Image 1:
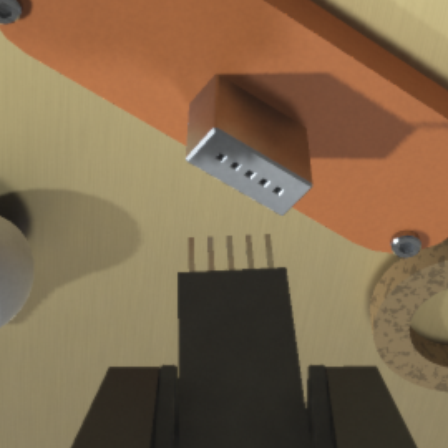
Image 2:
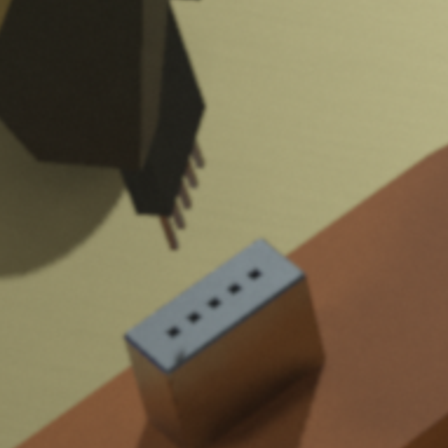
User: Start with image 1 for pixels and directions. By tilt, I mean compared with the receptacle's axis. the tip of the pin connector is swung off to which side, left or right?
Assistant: left
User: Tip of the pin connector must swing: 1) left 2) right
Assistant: 2
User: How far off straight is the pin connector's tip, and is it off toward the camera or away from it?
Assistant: 2°, toward the camera
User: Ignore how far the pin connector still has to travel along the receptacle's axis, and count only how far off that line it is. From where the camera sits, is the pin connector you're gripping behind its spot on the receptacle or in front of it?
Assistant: Behind
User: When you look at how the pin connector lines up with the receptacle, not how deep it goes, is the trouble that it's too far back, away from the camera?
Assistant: Yes
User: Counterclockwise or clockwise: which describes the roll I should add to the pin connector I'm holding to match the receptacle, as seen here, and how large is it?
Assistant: Clockwise, 37°.
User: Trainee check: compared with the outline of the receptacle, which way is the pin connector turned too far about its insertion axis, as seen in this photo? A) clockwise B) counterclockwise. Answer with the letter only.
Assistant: B
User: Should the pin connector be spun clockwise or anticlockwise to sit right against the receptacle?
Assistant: clockwise
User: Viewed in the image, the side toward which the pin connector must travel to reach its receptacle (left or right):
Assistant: Right
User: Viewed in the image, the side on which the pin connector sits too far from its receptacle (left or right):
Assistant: Left
